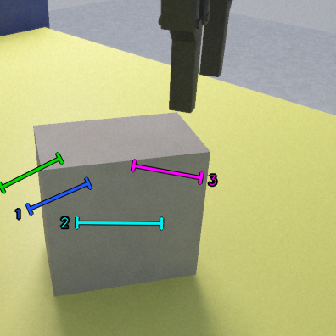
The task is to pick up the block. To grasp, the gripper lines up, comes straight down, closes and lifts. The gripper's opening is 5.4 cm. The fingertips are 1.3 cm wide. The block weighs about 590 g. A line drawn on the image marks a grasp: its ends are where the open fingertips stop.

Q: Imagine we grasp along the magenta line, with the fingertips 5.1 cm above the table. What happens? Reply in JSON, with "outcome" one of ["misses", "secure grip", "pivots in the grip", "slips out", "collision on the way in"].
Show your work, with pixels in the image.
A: Open fingertips: (133, 165) and (201, 178)
Way in: clear.
The fingers overlap it by 4.9 cm from their tips.
They meet a corner or a slope.
That's too steep for friction to hold.
Answer: {"outcome": "slips out"}
